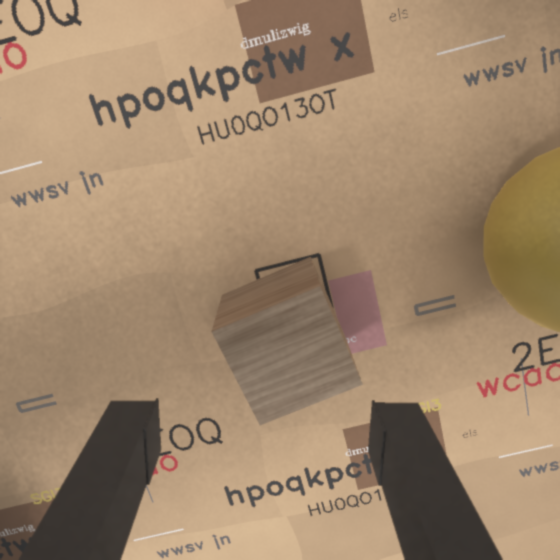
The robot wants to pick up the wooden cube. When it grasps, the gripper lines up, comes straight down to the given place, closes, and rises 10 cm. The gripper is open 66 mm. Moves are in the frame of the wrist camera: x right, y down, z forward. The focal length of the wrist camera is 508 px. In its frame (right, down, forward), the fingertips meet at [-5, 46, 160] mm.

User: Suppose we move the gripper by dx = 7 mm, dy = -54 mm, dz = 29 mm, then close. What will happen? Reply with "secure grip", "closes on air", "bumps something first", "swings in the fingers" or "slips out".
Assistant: slips out

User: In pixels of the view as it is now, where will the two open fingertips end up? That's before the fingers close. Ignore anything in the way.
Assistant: [196, 257] and [374, 259]

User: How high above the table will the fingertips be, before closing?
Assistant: 24 mm
